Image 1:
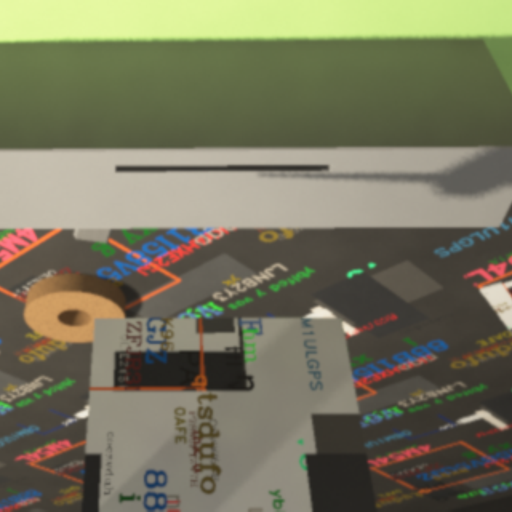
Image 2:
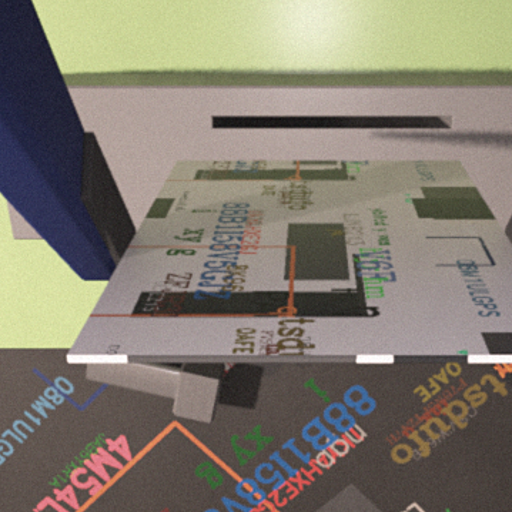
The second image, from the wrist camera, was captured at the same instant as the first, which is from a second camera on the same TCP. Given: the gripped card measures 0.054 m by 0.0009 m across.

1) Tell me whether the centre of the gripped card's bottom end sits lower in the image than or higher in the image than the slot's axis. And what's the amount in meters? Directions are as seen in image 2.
lower, 0.003 m
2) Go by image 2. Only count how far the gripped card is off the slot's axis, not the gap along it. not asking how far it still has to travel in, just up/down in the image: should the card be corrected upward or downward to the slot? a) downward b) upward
b
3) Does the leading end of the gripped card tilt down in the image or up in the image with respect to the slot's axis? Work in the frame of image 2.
up
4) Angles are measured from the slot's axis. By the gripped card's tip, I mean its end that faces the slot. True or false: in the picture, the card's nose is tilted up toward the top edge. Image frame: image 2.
True
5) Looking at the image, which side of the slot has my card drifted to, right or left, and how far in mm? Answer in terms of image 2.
Left, 4 mm
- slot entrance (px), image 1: (222, 168)
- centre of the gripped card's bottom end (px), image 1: (217, 318)
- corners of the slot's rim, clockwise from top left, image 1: (115, 166), (331, 165), (329, 171), (116, 172)
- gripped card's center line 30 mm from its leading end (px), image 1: (226, 475)
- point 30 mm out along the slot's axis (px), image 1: (231, 273)
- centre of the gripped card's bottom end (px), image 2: (318, 162)
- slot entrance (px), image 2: (332, 122)
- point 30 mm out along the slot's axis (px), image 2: (335, 139)
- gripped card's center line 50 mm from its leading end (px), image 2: (320, 247)
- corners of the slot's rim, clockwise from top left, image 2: (212, 116), (452, 116), (451, 128), (212, 128)
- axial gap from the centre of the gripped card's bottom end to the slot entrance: 0.039 m
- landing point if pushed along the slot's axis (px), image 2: (316, 136)
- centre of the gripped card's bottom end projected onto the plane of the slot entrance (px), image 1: (208, 176)
